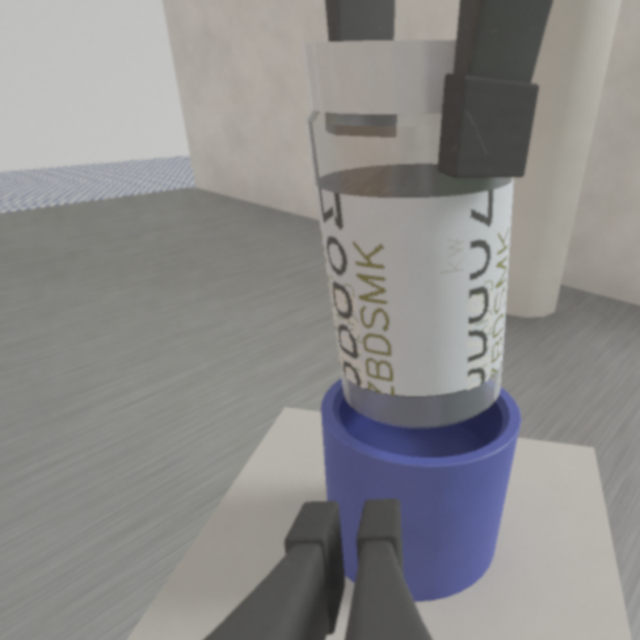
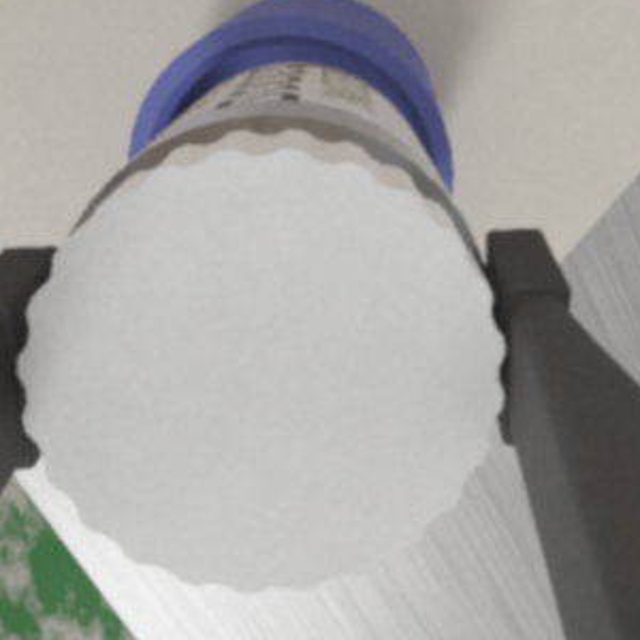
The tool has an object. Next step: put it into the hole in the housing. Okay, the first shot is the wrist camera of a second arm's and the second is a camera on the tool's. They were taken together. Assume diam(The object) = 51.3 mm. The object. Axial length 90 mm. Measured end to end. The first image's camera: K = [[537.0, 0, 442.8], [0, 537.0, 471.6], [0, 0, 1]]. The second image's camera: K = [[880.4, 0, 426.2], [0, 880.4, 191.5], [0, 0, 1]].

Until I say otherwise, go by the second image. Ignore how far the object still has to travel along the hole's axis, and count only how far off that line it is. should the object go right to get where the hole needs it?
no
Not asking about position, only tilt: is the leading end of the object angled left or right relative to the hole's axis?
left
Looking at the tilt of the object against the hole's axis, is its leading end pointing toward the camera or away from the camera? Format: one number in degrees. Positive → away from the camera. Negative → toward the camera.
+5
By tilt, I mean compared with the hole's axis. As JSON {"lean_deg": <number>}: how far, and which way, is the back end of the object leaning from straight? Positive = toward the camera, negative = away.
{"lean_deg": 5}
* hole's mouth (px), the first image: [422, 405]
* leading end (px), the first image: [422, 389]
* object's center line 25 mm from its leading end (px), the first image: [419, 316]
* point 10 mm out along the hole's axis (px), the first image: [424, 378]
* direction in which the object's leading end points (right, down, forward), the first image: [0.01, 0.79, 0.61]
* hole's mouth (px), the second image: [292, 179]
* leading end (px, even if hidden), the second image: [298, 189]
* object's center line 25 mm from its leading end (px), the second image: [293, 221]
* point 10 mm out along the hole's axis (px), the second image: [287, 194]
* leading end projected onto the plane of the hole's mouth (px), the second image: [300, 182]
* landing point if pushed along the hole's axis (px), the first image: [421, 402]
